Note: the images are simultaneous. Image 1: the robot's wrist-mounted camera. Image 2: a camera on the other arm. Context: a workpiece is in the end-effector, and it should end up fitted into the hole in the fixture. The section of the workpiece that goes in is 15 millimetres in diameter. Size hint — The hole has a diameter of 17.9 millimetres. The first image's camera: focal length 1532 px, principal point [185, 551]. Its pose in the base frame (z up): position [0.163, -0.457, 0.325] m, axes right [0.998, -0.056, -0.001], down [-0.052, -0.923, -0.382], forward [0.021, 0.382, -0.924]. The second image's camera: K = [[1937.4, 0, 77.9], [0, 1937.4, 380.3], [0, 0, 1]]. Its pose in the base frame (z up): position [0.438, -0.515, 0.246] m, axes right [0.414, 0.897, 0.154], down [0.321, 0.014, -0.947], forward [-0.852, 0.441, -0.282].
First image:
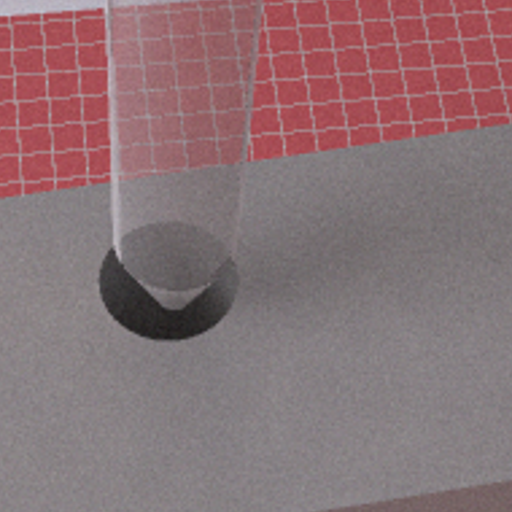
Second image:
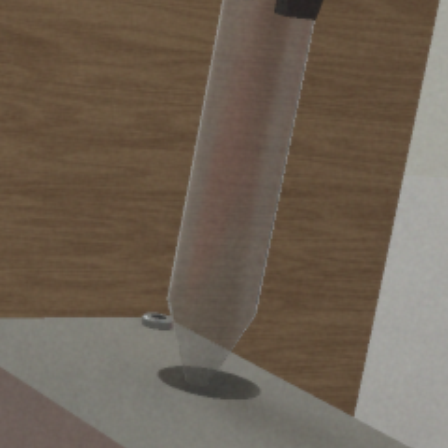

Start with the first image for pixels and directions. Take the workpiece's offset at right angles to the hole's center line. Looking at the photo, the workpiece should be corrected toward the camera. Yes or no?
No
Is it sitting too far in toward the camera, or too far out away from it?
Too far in toward the camera
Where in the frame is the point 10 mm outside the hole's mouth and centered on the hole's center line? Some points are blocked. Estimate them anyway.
[167, 235]
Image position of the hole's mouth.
[168, 280]
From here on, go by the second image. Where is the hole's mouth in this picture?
[209, 382]
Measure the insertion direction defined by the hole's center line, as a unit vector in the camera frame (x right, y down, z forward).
[-0.15, 0.95, 0.28]
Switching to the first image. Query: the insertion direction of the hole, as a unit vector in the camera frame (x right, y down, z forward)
[0.00, 0.38, 0.92]
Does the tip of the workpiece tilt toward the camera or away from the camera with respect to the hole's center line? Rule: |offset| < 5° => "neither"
neither
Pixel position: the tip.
[173, 297]
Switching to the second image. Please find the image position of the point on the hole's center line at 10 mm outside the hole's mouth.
[219, 326]
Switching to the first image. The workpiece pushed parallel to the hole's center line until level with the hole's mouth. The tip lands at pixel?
[174, 298]
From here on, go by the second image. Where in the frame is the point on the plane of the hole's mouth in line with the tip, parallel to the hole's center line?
[196, 383]
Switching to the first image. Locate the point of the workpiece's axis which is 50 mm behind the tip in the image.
[183, 22]
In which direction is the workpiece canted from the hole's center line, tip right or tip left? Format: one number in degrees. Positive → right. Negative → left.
-1
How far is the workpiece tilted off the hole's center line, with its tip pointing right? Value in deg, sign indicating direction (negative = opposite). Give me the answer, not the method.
-1
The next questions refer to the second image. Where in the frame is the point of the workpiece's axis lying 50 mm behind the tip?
[253, 91]
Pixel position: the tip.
[196, 382]
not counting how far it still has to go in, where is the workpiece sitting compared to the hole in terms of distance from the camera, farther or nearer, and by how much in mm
nearer, 1.9 mm
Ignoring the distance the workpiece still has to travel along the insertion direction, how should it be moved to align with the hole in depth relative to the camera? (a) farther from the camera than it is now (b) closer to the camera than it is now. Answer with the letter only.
a
